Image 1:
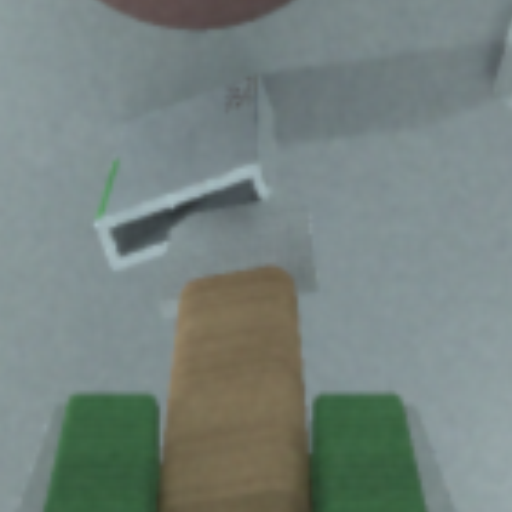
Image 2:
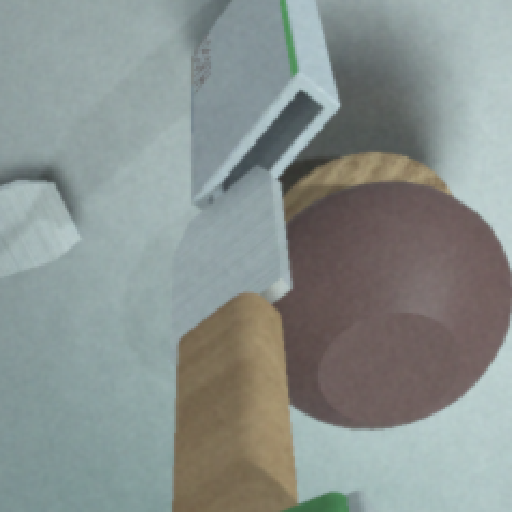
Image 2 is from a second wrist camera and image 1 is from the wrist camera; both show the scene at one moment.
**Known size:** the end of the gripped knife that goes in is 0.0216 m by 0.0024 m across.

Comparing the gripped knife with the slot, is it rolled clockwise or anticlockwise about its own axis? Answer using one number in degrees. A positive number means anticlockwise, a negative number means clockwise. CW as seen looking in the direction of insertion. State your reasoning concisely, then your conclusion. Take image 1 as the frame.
Across its tip, its midline runs from (192, 217) to (288, 199)
Matched to the slot, that would run from (195, 224) to (286, 192)
So it's rolled about 10° clockwise
So: -10
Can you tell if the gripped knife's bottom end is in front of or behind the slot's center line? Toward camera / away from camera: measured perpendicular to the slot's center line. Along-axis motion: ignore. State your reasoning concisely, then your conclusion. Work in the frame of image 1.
Image 1: tip at (240, 208), slot at (185, 218)
Image 2: tip at (224, 195), slot at (263, 156)
Let g be the gap along the axis, d the offset away from image 1's camera, and s the offset to the right in image 1
s ≈ 8.5 mm
In image 1 it looks -2.7 mm out along the axis: 0.31 g + 0.95 d - 0.05 s = -2.7
In image 2 it looks 5.4 mm out along the axis: 0.45 g - 0.84 d + 0.28 s = 5.4
Solving: g = 1.4 mm, d = -2.8 mm
So: in front
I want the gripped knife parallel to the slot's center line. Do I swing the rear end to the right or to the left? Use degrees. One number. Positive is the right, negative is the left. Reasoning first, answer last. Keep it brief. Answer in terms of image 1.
Tip at (240, 208)
50 mm back along its center line: (238, 331)
If it were straight, that would be at (236, 328)
The difference has a component of 1.9 px to the right
At about 7.82 px/mm, that's 1.9 / 7.82 = 0.2 mm
Its rear end leans asin(0.2 / 50) = 0° that way
So: 0
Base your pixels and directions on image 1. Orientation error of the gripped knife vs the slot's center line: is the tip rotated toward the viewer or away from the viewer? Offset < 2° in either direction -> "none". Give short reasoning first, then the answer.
If it were straight, the gripped knife would be seen about 18° from end-on
It's seen about 18° from end-on
Its rear end leans 18 - 18 = 0°
So: none
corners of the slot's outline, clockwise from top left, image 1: (109, 229), (251, 178), (262, 207), (120, 257)
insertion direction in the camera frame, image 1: [0.01, -0.23, 0.97]
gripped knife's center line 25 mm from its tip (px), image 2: (227, 277)
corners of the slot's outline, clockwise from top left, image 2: (300, 89), (323, 108), (229, 217), (206, 201)
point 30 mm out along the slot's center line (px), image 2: (273, 254)
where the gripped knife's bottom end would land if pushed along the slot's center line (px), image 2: (224, 192)
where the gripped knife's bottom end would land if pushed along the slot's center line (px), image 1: (240, 206)
